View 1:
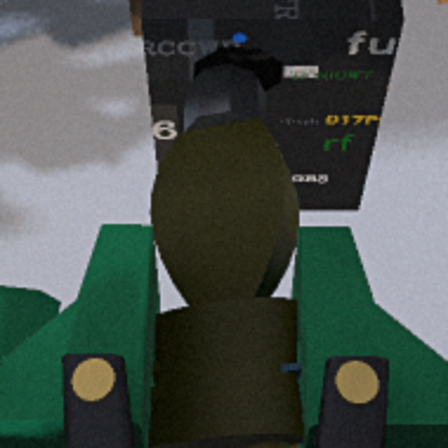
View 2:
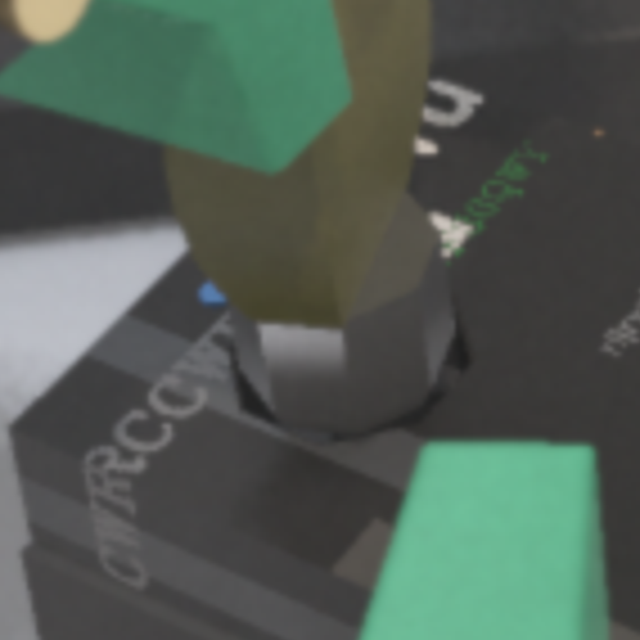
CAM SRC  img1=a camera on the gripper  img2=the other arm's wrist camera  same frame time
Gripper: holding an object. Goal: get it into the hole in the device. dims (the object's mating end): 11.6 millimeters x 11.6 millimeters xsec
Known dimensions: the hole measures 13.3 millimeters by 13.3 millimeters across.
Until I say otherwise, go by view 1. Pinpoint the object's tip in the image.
[225, 85]
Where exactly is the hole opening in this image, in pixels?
[238, 74]
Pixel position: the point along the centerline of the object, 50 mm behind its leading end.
[224, 425]
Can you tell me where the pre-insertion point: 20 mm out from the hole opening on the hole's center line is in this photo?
[239, 191]
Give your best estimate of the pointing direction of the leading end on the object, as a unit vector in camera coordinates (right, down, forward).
[0.01, -0.73, 0.68]
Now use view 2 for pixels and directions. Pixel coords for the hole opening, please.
[350, 350]
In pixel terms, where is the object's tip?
[351, 370]
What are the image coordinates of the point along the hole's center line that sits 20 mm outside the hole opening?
[318, 87]
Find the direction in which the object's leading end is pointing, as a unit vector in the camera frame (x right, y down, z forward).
[0.06, 0.86, 0.50]
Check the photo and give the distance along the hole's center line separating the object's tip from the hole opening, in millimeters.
0.9 mm
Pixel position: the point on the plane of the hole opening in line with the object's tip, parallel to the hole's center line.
[352, 381]
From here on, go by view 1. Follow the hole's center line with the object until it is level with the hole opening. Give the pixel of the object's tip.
[225, 80]
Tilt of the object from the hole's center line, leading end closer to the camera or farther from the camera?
Farther
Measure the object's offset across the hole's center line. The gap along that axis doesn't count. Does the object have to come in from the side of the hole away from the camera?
Yes
